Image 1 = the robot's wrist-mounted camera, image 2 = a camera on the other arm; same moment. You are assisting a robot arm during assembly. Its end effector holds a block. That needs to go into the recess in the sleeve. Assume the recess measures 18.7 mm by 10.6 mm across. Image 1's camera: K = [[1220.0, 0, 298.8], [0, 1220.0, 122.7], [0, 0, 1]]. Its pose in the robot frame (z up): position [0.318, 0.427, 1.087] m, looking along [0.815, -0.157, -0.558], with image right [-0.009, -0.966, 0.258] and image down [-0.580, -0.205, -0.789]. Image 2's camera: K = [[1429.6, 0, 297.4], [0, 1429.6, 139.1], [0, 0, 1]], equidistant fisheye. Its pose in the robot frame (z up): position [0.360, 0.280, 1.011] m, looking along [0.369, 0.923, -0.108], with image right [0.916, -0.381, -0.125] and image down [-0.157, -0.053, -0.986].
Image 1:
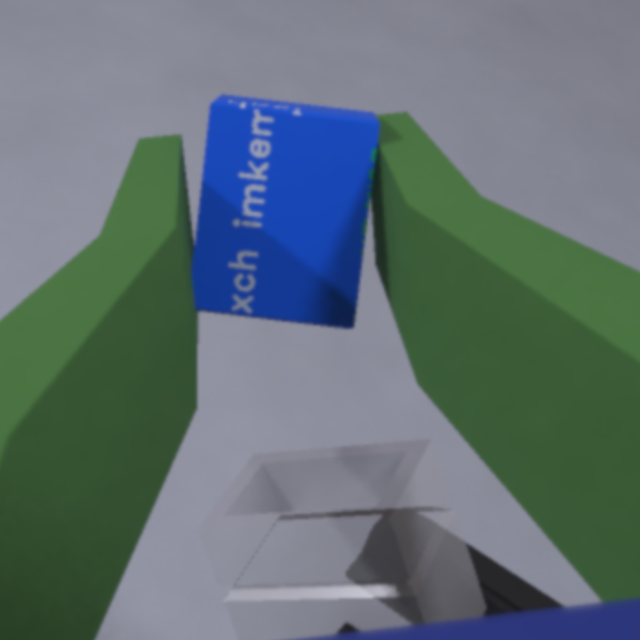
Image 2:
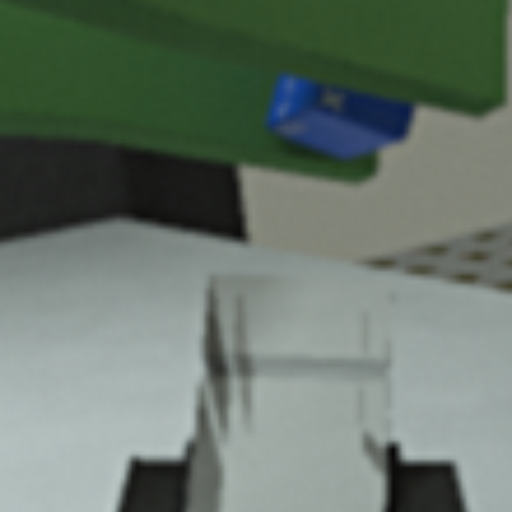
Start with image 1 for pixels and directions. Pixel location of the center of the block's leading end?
(272, 309)

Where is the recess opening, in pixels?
(315, 483)

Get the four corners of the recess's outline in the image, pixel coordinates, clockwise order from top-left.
(262, 463), (407, 451), (376, 506), (223, 516)

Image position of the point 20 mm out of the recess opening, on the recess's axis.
(259, 320)

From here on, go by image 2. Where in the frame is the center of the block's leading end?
(330, 136)

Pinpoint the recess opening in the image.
(305, 336)

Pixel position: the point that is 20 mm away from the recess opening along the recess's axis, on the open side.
(317, 147)

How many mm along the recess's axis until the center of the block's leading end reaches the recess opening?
20.5 mm

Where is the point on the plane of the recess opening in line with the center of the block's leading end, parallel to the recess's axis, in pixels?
(319, 330)

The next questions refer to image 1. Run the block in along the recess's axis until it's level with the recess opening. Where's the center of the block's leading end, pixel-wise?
(330, 476)

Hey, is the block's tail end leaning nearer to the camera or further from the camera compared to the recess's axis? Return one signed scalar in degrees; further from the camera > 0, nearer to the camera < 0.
+3

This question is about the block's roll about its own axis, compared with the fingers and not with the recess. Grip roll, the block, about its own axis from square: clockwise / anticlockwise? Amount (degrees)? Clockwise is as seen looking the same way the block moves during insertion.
Clockwise, 5°

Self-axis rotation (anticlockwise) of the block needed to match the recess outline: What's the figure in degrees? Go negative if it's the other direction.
-23

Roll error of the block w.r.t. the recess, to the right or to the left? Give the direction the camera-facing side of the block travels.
Right

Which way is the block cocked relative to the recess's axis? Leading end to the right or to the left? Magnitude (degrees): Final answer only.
Left, 25°

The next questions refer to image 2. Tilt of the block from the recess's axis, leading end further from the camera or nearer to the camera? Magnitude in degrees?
Further, 21°

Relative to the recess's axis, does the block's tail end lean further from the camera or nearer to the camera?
Nearer
